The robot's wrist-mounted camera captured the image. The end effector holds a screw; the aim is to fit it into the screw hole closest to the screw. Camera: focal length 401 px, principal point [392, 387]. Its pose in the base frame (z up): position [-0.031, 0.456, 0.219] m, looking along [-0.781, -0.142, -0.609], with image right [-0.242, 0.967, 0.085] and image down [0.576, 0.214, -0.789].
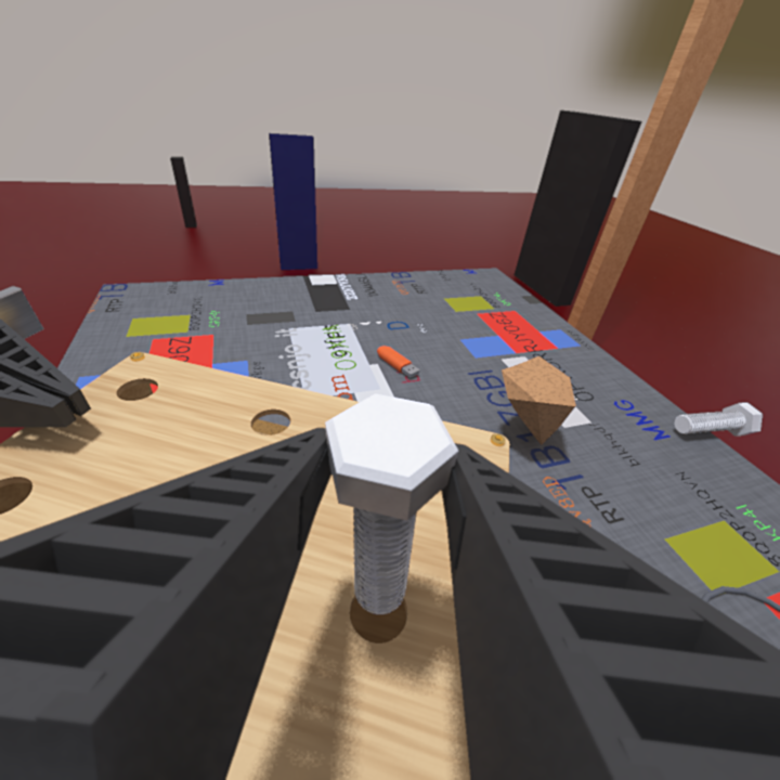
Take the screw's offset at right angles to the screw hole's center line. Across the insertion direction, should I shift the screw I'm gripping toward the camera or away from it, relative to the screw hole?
I should shift it toward the camera.
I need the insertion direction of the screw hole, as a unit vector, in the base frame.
[0.00, 0.00, -1.00]
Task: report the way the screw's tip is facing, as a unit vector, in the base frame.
[0.00, 0.04, -1.00]
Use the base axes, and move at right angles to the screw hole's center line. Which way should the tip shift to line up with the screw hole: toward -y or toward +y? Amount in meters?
+y, 0.0013 m
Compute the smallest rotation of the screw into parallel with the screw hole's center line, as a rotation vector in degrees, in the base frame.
[-2, 0, 0]
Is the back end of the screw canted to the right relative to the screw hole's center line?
No
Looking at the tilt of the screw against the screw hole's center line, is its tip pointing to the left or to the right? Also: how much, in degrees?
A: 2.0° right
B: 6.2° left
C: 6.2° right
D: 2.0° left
A
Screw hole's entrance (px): [378, 611]
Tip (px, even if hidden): [380, 588]
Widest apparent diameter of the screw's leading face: 47 px
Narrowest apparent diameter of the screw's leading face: 47 px
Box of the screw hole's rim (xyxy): [349, 582, 407, 643]
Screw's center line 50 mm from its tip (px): [386, 483]
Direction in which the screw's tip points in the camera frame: [-0.05, 0.79, 0.61]
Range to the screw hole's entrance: 13.6 cm
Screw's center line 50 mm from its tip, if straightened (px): [394, 484]
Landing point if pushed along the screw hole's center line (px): [380, 589]
